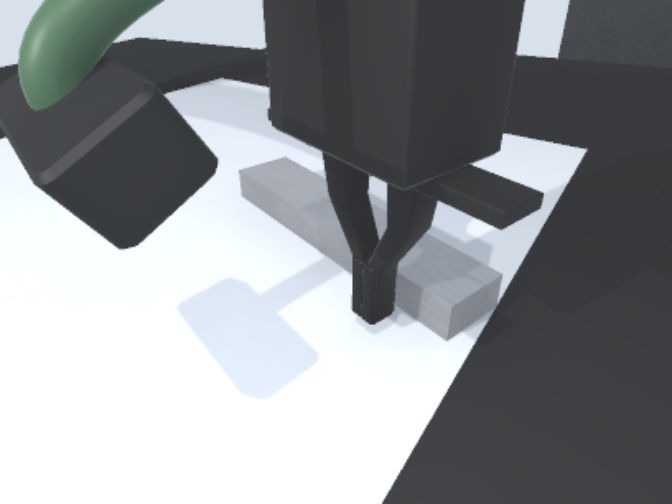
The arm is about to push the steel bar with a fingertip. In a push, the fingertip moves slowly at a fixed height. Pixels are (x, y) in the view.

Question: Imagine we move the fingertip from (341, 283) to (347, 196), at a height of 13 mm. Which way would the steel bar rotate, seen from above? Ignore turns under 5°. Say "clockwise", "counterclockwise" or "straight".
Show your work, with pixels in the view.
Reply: In the view, it goes mostly up.
The center of mass is at (347, 227). Projected to the push's height, it's at (347, 222).
The push's line passes through the center of mass.
Pushing up, through the center of mass, slides it with almost no turn.
Answer: straight
